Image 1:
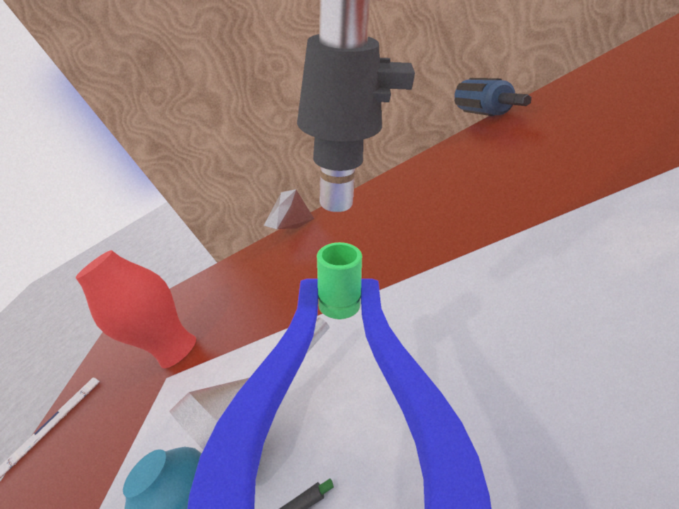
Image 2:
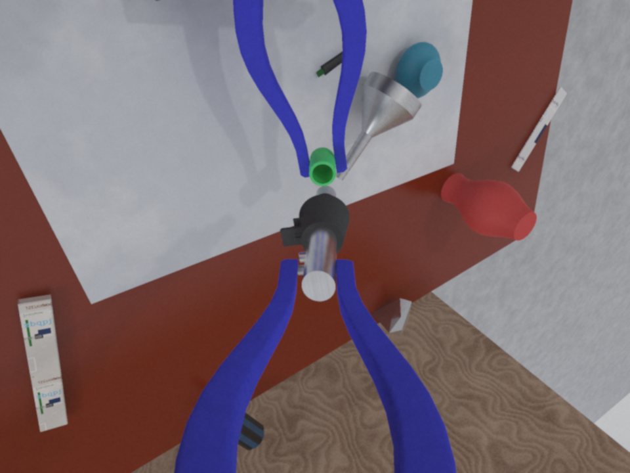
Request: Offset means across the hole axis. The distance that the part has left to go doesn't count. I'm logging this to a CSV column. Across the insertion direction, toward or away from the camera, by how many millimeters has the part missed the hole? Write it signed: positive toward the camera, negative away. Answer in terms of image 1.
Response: -4
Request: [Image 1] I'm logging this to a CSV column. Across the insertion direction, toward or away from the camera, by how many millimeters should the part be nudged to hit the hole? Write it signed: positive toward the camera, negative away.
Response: 4
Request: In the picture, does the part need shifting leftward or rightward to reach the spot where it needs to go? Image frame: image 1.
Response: It needs shifting rightward.
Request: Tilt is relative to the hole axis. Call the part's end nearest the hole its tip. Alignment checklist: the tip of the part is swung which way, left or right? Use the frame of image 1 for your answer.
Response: left
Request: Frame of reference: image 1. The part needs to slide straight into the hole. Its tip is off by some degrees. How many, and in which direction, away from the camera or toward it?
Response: 2 degrees, away from the camera.
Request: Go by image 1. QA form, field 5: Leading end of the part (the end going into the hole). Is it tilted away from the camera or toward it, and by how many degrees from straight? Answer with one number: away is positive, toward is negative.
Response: 2°
